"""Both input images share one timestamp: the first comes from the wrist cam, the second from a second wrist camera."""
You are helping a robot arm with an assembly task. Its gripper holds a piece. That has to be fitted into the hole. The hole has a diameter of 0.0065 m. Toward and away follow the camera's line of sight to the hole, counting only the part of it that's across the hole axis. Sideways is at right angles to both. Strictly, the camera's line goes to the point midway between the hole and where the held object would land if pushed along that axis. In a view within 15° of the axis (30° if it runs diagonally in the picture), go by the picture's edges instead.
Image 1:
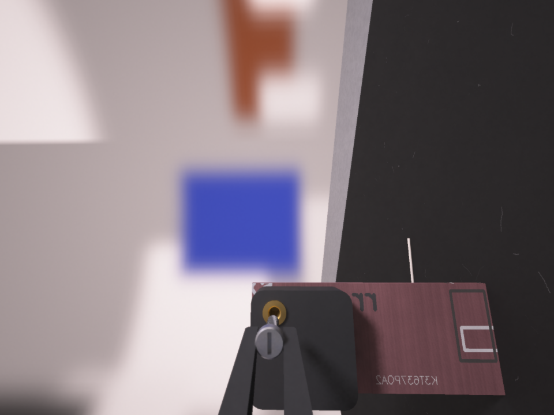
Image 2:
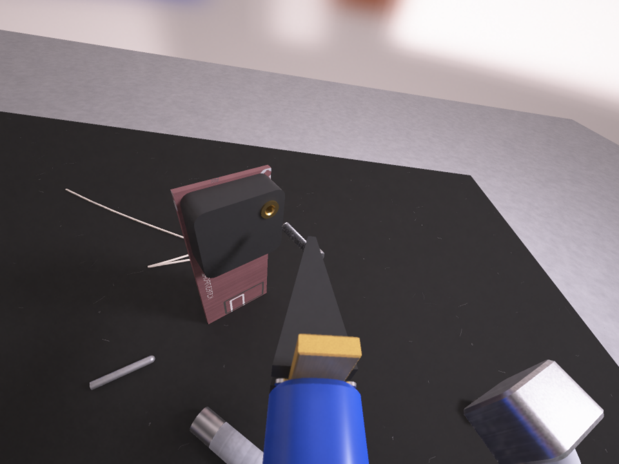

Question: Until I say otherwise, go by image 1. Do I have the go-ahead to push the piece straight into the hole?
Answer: Yes. It's lined up and straight, so guide it straight in.
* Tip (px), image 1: (273, 321)
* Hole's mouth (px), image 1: (274, 313)
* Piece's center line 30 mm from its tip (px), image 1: (270, 340)
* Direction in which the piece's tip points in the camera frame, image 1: [0.02, 0.22, 0.98]
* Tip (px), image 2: (285, 225)
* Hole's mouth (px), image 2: (270, 210)
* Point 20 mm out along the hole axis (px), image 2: (286, 227)
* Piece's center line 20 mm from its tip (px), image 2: (303, 245)
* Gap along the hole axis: 18 mm
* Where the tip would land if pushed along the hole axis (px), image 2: (270, 210)
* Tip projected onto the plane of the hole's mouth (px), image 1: (274, 313)
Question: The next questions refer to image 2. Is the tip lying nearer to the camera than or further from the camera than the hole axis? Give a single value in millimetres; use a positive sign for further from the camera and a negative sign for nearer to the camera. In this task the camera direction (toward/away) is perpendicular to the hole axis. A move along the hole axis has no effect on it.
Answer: 0
